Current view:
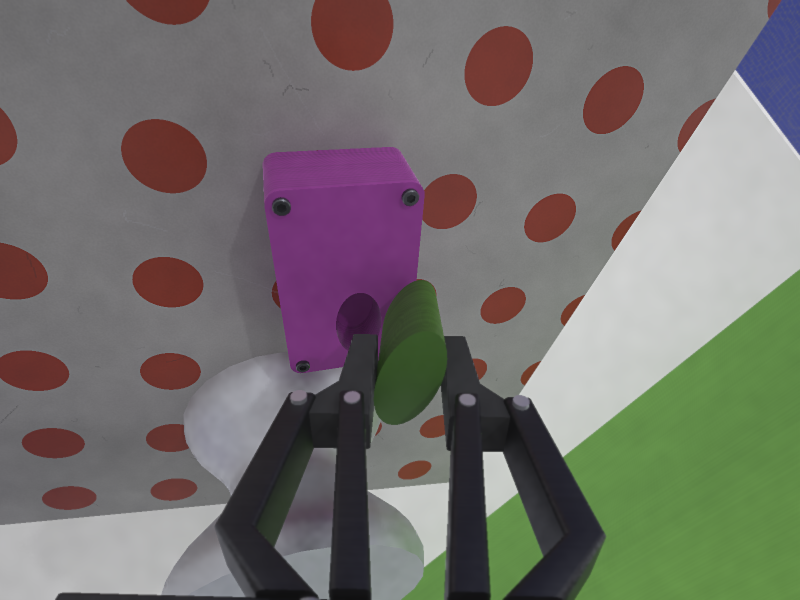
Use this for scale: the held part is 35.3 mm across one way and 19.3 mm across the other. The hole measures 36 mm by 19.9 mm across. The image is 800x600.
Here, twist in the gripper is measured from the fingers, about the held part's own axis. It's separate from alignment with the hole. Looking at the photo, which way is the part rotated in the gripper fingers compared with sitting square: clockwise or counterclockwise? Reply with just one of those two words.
clockwise

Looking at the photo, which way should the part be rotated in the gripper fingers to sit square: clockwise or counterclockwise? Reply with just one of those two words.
counterclockwise

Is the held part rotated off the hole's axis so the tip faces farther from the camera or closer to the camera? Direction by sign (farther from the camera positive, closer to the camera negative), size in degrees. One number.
25

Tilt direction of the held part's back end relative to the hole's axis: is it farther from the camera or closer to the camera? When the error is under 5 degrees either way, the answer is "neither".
closer

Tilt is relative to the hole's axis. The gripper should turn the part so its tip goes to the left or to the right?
So the tip goes to the left.

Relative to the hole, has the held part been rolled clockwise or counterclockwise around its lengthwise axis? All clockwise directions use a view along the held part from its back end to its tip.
clockwise

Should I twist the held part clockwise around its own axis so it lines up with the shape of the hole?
no
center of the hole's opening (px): [358, 324]
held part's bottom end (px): [409, 317]
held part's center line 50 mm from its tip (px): [409, 374]
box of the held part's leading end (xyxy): [382, 279, 436, 352]
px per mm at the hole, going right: 2.3
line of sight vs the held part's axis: 21 degrees
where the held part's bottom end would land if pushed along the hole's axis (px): [405, 308]
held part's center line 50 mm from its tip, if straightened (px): [446, 413]
